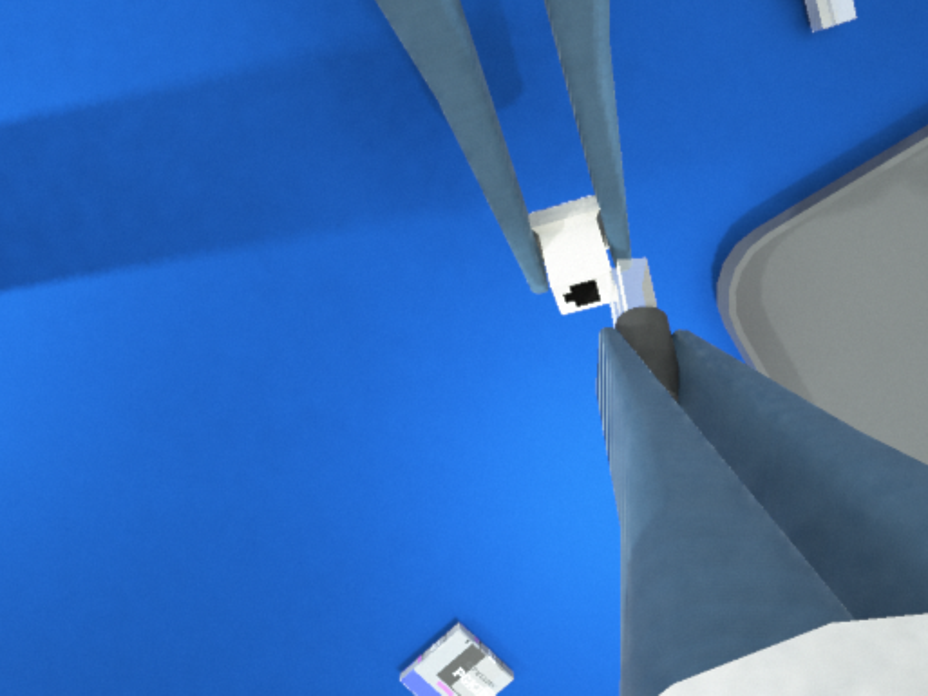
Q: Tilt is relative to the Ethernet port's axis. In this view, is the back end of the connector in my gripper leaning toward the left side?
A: Yes
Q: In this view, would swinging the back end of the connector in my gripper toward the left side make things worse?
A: Yes
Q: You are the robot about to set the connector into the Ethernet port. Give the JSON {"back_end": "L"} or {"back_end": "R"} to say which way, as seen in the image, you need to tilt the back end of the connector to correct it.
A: {"back_end": "R"}
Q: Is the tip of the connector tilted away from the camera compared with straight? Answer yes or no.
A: yes
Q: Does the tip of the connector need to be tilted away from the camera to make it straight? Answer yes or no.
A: no
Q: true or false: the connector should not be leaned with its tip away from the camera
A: true
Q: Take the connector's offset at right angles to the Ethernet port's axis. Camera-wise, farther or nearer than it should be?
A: Nearer
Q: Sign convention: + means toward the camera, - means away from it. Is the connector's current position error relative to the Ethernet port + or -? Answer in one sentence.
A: The error is +.
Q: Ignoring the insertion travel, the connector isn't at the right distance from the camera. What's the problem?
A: It's too close to the camera.
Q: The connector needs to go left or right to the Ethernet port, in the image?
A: Left
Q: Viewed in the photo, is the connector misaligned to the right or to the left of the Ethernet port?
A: Right
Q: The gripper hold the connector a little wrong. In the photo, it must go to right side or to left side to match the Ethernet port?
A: Left side
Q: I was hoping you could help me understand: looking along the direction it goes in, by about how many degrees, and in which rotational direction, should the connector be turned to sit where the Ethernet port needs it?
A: 11° counterclockwise
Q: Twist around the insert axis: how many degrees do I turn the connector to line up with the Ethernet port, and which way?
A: 11°, counterclockwise
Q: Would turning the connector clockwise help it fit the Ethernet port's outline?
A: No.
